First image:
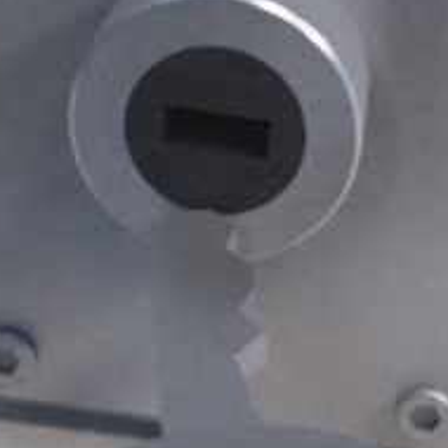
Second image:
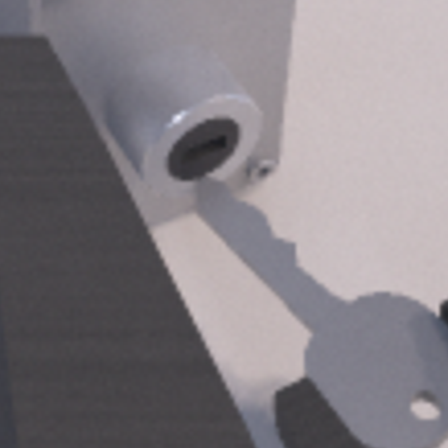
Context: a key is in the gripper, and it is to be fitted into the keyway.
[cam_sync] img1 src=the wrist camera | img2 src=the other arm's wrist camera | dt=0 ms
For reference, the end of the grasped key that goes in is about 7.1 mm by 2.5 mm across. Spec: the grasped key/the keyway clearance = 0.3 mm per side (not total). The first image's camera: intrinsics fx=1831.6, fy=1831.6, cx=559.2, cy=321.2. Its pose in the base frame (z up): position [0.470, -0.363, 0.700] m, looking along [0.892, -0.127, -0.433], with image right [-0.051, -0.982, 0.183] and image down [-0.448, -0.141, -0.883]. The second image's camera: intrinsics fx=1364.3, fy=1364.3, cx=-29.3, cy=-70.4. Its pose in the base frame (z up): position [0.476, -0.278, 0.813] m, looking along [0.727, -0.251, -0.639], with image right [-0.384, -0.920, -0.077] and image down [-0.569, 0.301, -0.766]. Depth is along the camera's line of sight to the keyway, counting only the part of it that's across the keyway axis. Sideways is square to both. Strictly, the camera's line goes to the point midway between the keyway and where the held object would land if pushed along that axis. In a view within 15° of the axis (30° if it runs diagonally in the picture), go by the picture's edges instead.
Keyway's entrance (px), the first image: (215, 132)
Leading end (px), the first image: (197, 225)
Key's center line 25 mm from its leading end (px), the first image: (219, 414)
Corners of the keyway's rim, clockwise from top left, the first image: (163, 104), (271, 120), (266, 160), (160, 144)
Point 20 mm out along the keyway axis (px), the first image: (178, 245)
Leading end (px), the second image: (200, 183)
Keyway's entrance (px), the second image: (203, 149)
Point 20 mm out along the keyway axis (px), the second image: (274, 244)
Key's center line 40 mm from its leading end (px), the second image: (389, 374)
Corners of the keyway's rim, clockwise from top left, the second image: (181, 151), (225, 134), (225, 147), (181, 164)
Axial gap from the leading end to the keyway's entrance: 0 mm
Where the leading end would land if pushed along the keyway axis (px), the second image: (199, 181)
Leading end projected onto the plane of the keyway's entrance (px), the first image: (197, 222)
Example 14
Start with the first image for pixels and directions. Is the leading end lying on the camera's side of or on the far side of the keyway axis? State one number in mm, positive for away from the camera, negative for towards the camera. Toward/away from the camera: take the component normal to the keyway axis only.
7
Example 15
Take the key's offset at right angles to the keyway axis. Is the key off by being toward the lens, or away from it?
Away from the lens, 7 mm.
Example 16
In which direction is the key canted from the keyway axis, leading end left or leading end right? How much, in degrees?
Left, 11°
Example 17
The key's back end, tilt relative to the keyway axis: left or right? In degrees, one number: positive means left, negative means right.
-11
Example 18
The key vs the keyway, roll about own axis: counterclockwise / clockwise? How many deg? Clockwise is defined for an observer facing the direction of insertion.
Counterclockwise, 9°
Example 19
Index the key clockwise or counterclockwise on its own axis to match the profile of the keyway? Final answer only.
Clockwise
